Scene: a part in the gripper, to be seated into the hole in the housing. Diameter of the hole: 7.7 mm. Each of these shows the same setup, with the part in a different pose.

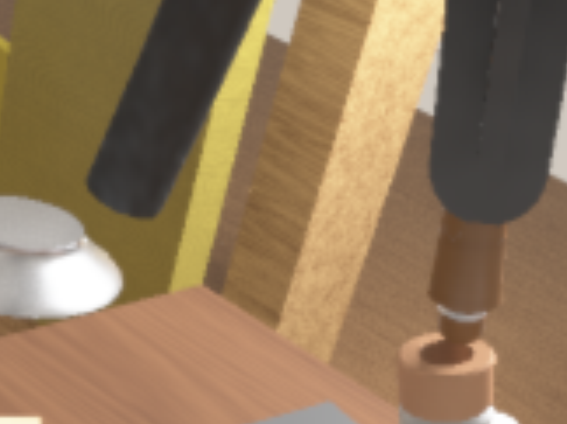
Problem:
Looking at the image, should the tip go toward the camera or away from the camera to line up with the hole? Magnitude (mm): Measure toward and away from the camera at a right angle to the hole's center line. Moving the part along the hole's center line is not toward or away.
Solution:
2.9 mm toward
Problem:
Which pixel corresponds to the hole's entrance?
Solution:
(445, 352)

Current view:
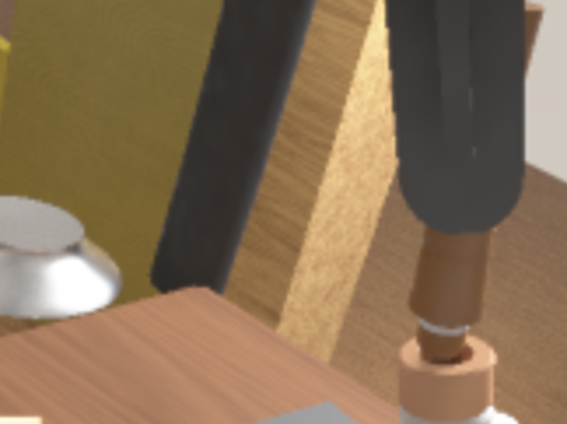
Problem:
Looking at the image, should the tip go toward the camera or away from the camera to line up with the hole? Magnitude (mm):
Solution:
1.9 mm away
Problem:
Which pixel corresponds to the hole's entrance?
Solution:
(445, 352)

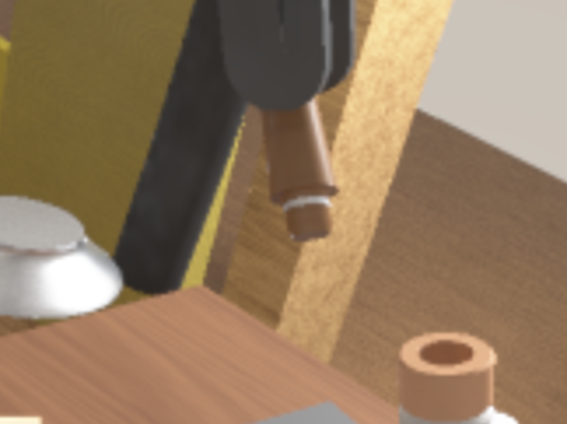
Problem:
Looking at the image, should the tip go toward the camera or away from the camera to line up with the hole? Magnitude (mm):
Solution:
15.1 mm toward
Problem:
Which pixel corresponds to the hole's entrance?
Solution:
(445, 352)

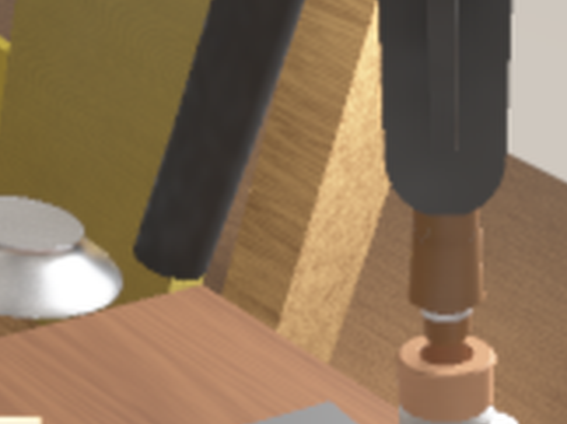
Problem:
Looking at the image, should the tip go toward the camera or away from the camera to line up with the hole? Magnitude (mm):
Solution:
0.0 mm
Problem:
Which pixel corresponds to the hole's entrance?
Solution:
(445, 352)

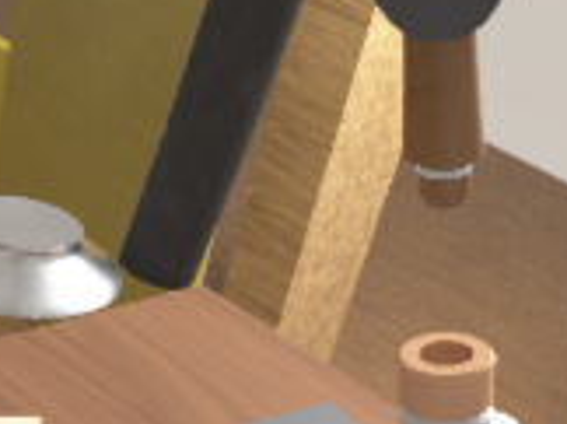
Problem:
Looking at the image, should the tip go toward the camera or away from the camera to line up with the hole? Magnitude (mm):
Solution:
0.3 mm away
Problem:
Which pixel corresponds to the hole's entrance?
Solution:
(445, 352)

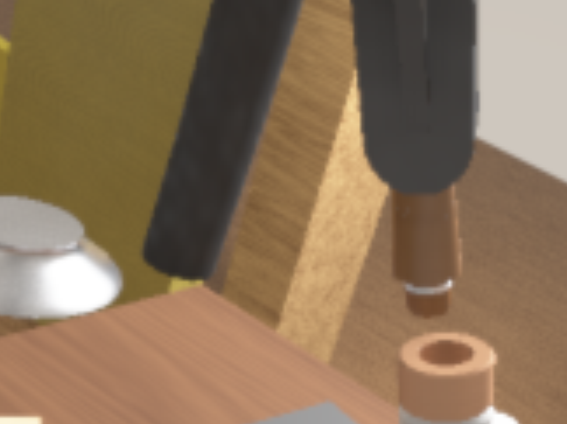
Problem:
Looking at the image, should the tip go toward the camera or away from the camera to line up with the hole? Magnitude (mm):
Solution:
9.6 mm toward
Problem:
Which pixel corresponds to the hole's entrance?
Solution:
(445, 352)
